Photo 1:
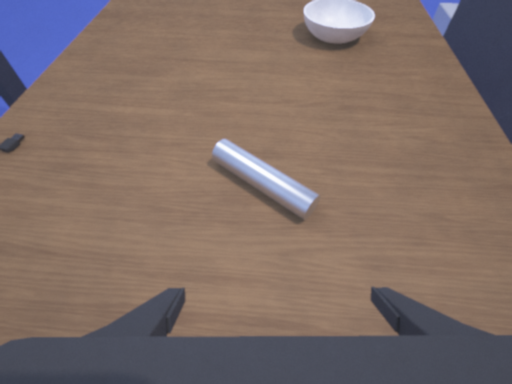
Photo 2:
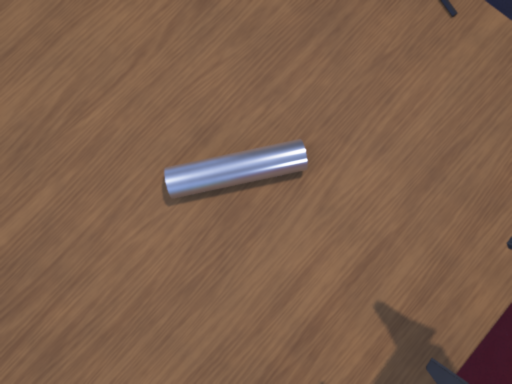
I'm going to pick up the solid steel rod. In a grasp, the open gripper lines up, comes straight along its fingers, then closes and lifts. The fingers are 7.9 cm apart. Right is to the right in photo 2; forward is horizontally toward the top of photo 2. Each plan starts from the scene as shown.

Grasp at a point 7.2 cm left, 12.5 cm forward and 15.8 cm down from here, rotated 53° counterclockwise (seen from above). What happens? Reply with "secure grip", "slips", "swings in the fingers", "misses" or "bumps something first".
bumps something first

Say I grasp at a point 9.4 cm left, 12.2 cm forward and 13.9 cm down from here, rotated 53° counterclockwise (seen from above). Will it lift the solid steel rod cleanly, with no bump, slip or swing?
No.

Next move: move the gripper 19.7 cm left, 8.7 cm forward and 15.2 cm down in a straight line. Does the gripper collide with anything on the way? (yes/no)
yes

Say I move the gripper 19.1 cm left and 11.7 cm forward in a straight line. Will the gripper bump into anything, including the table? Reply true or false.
false

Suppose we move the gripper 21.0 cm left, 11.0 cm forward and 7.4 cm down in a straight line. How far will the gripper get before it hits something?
All the way
